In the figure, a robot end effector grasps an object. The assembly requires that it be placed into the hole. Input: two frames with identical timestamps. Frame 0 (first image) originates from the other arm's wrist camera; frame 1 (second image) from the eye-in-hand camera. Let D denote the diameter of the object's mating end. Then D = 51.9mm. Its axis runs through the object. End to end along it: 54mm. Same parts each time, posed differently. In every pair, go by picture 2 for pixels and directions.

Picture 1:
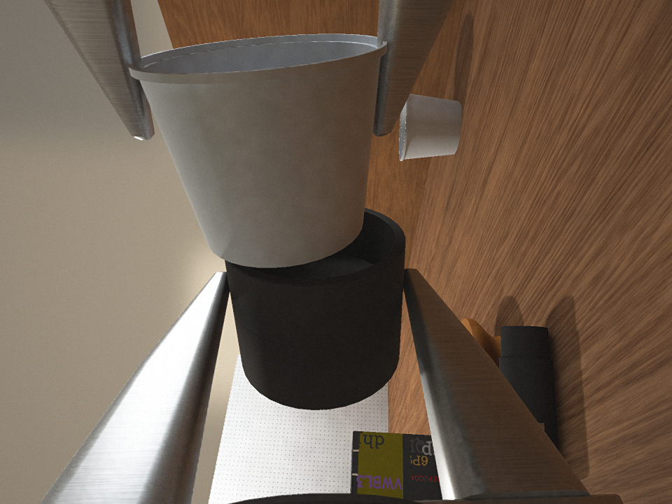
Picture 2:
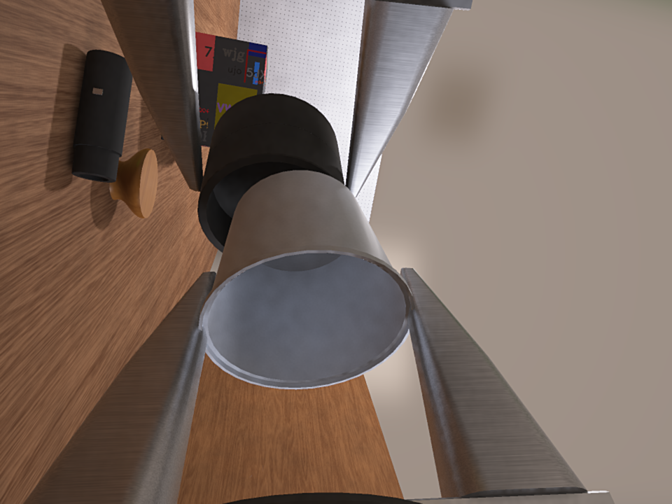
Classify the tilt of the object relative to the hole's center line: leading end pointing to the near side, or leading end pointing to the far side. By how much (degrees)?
2.8° to the far side
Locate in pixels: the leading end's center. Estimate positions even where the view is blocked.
(298, 225)

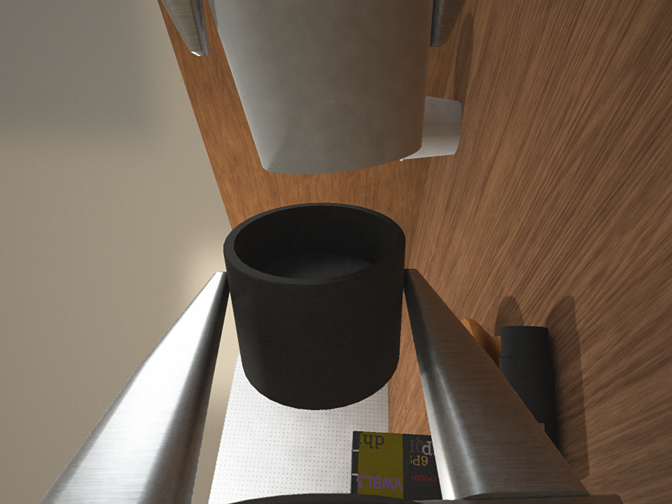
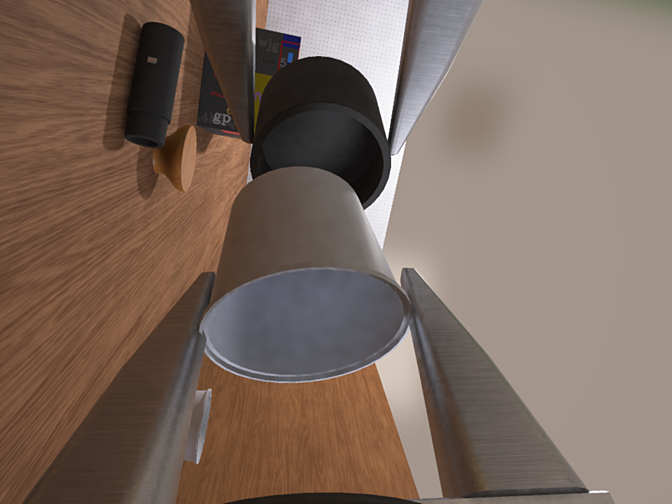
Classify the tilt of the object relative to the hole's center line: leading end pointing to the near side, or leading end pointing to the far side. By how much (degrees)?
5.5° to the near side
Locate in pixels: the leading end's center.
(296, 218)

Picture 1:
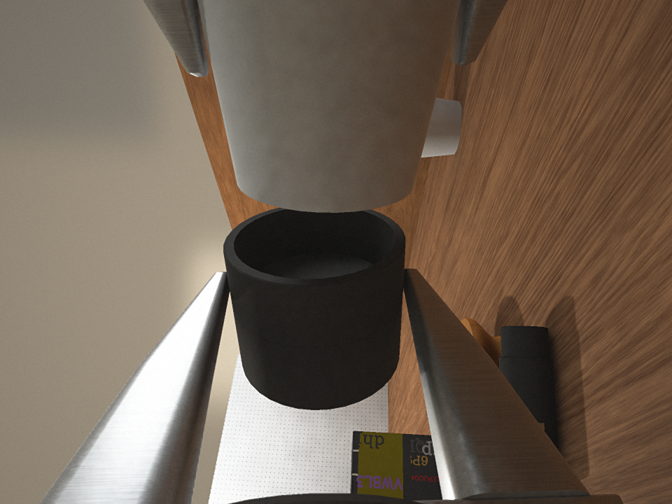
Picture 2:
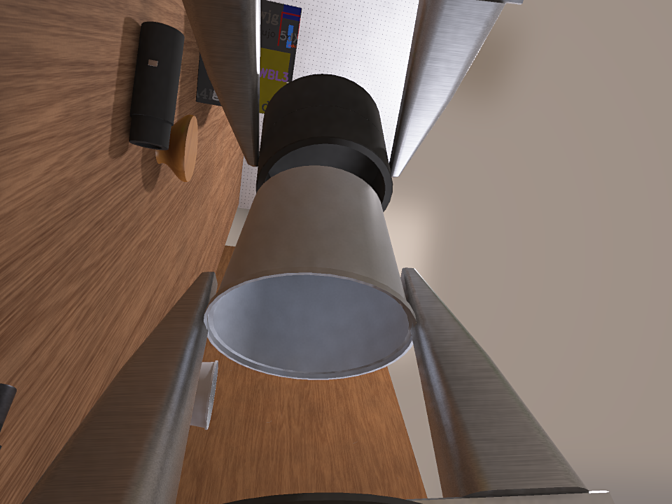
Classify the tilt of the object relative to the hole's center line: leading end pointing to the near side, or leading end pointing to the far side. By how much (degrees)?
0.4° to the near side
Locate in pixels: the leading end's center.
(317, 216)
